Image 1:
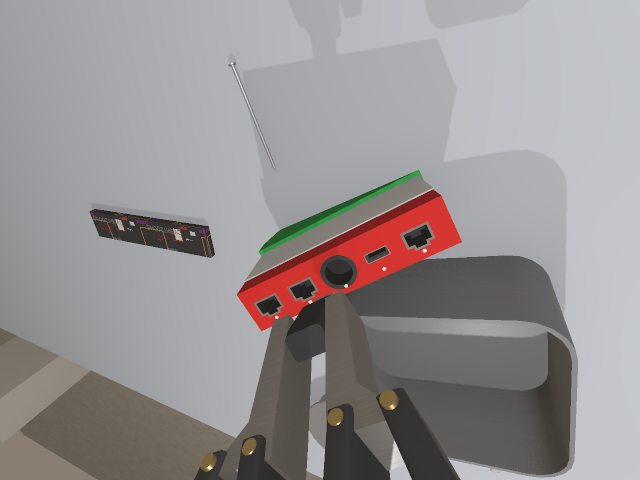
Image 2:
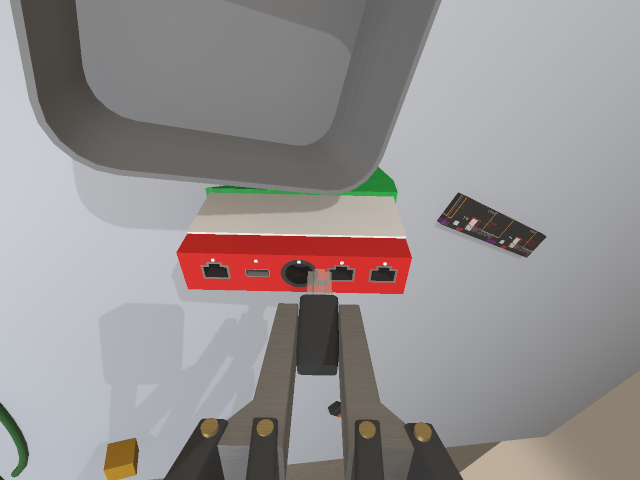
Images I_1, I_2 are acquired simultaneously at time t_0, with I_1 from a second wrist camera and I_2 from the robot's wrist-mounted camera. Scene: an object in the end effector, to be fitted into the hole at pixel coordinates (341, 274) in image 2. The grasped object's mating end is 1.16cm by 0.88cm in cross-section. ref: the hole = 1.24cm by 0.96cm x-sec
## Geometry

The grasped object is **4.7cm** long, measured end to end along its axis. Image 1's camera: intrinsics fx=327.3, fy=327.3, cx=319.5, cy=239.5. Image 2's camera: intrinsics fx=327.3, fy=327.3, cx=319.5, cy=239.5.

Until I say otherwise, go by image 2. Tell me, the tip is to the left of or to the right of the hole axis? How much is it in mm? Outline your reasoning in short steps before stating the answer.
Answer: Tip at (319, 275), hole at (341, 274)
Gap along the axis ≈ 9.3 mm
Pushed straight in, it lands at (320, 262)
Its miss has a component of 20.8 px left
Scale that way ≈ 1.9 px/mm
Offset = 20.8 / 1.9 = 10.9 mm
Final answer: 10.9 mm left
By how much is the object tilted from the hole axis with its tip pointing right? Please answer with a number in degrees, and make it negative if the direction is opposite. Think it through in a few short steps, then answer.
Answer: Tip at (319, 275)
30 mm back along its center line: (318, 331)
If it were straight, that would be at (318, 323)
The difference has a component of 0.9 px left
At about 2.32 px/mm, that's 0.9 / 2.32 = 0.4 mm
Its back end leans asin(0.4 / 30) = 1° that way, so its tip points right
Final answer: 1
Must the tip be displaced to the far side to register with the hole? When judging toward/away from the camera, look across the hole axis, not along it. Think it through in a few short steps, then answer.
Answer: Image 2: tip at (319, 275), hole at (341, 274)
Image 1: tip at (326, 301), hole at (302, 289)
Let g be the gap along the axis, d the offset away from image 2's camera, and s the offset to the right in image 2
s ≈ -10.9 mm
In image 2 it looks -0.4 mm out along the axis: 0.68 g + 0.73 d + 0.03 s = -0.4
In image 1 it looks 2.6 mm out along the axis: 0.48 g - 0.59 d + 0.64 s = 2.6
Solving: g = 9.2 mm, d = -8.7 mm
Final answer: yes
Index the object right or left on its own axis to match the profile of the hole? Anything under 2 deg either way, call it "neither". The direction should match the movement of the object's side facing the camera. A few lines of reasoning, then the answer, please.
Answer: Across its tip, its midline runs from (308, 274) to (331, 275)
Matched to the hole, that would run from (308, 274) to (331, 275)
So it's rolled about 0°
Final answer: neither
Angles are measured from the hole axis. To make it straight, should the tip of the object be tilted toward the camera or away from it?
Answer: The tip should be tilted 11° away from the camera.
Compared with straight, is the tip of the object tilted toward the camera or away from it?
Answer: The tip is tilted 11° toward the camera.
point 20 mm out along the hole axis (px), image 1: (297, 308)
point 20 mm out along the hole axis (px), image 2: (342, 303)
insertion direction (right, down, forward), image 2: [0.02, -0.60, 0.80]
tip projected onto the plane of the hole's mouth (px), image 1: (328, 292)
